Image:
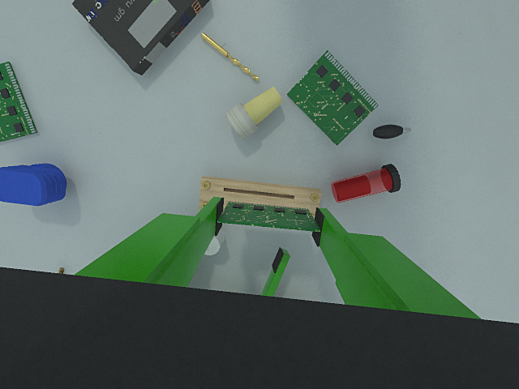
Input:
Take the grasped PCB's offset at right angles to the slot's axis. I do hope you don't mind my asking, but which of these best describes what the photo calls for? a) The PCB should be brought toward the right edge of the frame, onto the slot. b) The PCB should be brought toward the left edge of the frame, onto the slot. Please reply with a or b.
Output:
b
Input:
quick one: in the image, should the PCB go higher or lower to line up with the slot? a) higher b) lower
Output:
a
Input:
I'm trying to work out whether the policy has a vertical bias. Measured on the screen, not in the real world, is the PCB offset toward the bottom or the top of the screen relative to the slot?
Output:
Bottom
